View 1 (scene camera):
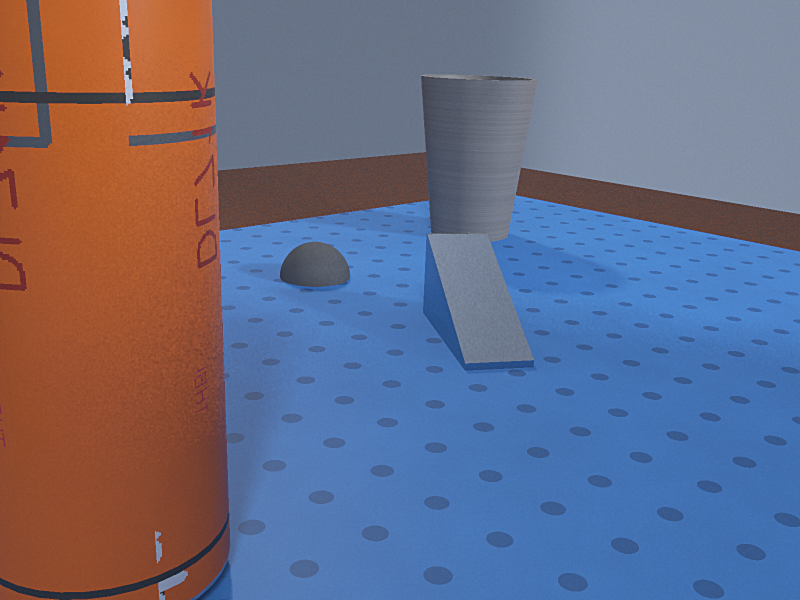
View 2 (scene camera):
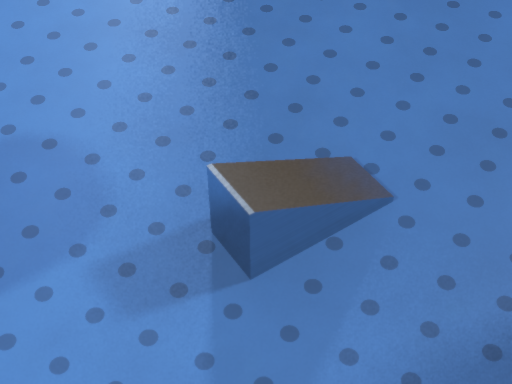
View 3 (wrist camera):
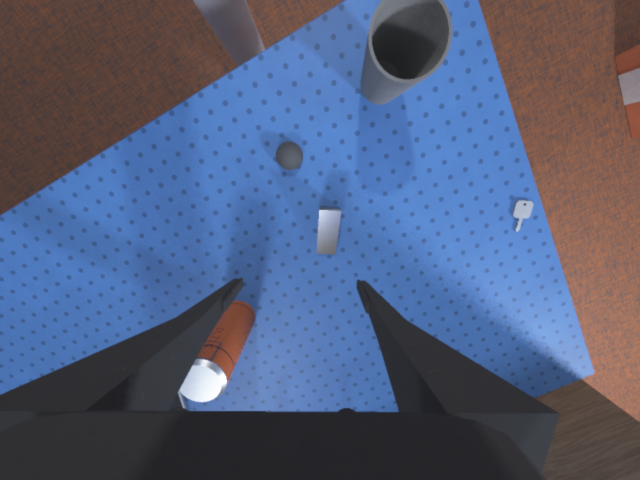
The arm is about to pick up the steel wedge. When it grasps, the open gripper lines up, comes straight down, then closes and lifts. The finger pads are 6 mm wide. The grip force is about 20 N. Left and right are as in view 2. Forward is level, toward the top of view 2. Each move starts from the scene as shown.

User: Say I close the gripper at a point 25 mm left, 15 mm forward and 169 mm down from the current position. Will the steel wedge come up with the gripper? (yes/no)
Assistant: yes

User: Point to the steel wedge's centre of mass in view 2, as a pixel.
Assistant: [284, 205]

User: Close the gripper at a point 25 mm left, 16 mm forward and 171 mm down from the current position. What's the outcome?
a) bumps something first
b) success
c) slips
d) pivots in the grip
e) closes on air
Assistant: b

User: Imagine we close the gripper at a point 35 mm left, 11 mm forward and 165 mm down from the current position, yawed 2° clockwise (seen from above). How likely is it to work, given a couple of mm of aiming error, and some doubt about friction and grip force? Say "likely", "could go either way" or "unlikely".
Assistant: likely

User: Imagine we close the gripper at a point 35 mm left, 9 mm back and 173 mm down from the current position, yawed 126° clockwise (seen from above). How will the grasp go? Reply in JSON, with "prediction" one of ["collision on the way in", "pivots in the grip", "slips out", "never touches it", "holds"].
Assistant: {"prediction": "slips out"}

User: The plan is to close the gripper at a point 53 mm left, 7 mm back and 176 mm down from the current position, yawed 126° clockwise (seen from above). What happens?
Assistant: A finger catches its edge, and pushes it aside.

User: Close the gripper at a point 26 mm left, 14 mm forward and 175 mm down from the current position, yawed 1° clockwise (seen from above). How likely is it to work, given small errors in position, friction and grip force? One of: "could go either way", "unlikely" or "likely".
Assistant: likely

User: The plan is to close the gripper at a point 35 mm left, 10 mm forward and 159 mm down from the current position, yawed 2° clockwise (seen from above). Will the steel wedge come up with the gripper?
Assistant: Yes.

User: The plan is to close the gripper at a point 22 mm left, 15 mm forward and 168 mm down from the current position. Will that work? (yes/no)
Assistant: yes
